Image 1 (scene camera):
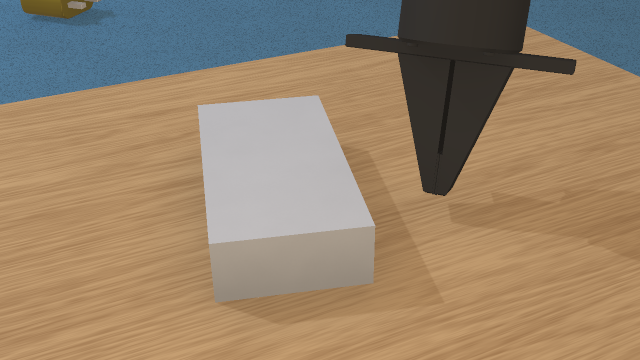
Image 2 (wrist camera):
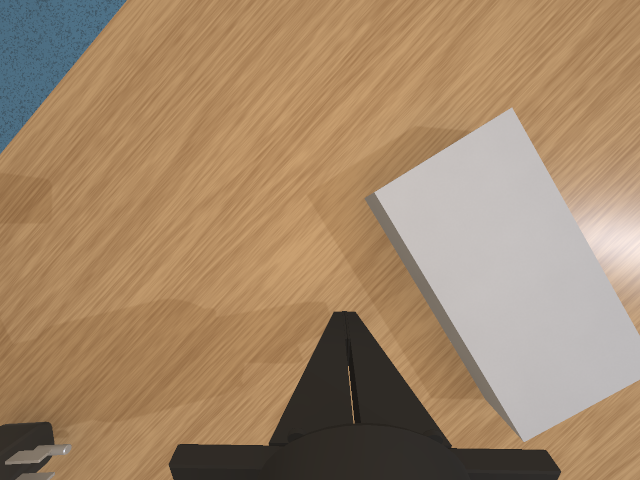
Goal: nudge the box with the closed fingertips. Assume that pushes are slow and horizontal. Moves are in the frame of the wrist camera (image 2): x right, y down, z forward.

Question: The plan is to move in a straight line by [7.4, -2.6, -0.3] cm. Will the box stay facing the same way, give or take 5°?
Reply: Yes

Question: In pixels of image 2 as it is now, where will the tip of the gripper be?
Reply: [488, 275]

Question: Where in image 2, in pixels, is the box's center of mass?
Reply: [496, 275]

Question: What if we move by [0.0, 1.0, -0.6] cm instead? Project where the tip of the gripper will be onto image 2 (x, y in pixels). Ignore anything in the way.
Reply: [345, 346]

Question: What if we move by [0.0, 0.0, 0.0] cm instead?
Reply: [344, 324]

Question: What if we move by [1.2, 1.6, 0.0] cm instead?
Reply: [367, 354]

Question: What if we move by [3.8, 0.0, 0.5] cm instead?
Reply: [413, 320]
